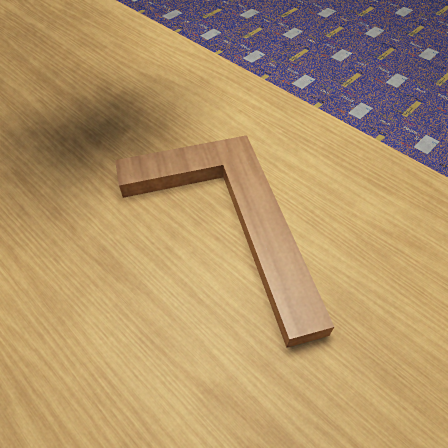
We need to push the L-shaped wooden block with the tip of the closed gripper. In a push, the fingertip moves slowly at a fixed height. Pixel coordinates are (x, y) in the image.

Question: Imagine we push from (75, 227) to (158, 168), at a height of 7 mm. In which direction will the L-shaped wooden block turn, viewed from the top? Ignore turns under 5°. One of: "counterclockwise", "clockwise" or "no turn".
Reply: clockwise
